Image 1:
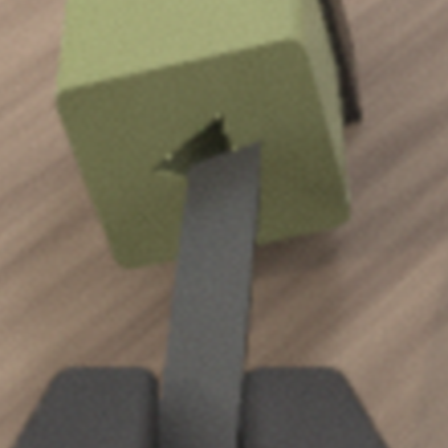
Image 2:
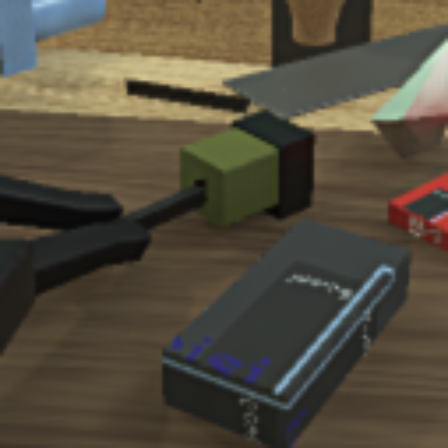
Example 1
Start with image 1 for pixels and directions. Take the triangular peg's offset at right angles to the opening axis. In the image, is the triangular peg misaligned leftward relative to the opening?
No
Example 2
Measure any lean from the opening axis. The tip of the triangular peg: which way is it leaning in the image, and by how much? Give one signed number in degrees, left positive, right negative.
-4.7°
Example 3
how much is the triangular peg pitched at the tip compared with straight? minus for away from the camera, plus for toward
+7.4°
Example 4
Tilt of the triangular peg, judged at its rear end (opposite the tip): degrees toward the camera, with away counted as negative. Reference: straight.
-7.4°
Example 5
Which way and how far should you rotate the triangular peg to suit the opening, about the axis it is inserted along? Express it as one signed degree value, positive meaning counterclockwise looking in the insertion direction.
+15.0°
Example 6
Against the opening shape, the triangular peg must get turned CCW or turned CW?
CCW
